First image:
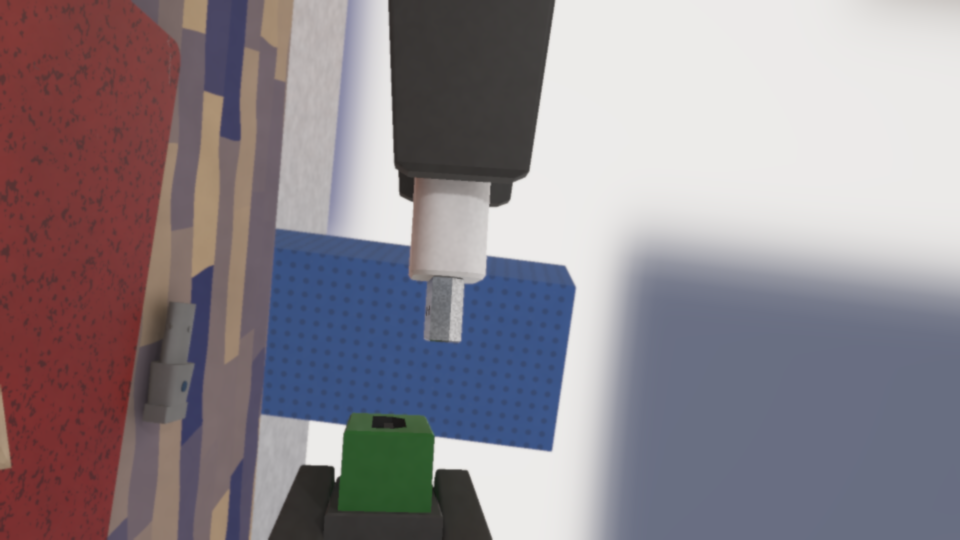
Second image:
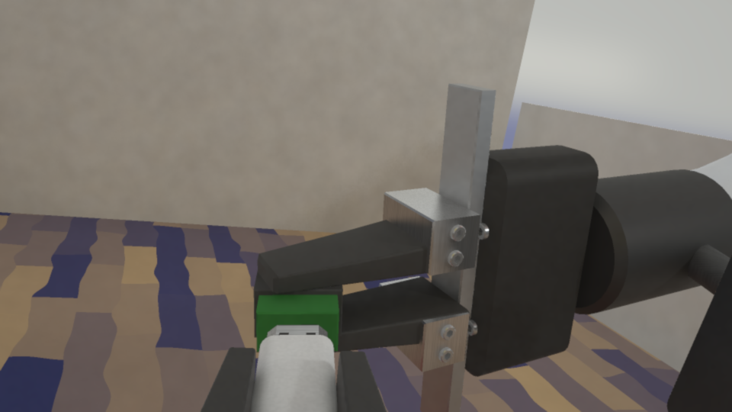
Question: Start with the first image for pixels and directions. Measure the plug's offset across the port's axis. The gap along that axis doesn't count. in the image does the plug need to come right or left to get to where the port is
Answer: left
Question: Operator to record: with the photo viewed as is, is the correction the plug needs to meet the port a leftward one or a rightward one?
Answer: Leftward
